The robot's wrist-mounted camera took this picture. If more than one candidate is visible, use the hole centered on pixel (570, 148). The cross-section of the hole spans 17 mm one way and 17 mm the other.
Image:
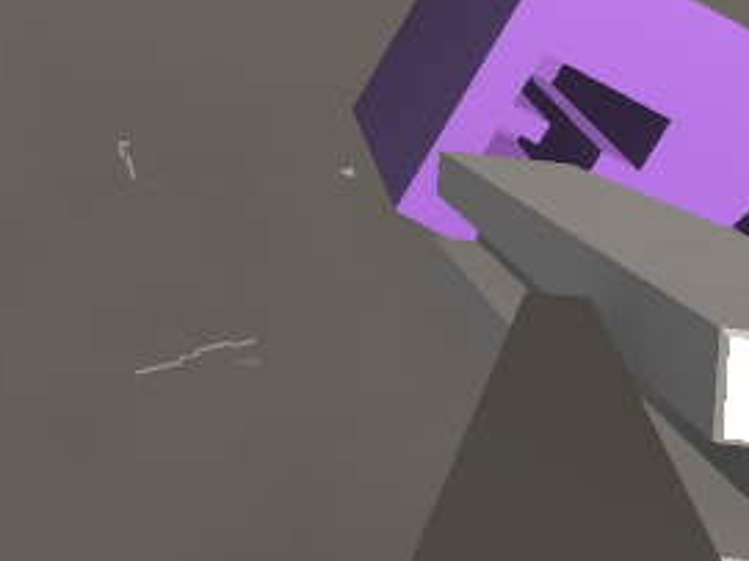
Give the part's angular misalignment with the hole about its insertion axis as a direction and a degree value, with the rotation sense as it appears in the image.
anticlockwise 23 deg
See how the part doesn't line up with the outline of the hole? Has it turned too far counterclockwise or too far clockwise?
counterclockwise
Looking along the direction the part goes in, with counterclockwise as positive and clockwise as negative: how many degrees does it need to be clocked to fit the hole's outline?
-23°
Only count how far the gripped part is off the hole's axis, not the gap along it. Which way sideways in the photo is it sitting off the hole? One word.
left
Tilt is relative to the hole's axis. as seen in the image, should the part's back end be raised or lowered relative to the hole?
it should be lowered.
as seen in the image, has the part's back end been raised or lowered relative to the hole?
it's been raised.
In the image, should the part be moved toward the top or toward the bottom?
Top
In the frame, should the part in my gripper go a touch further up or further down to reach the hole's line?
up
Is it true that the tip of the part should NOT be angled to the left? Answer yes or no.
no
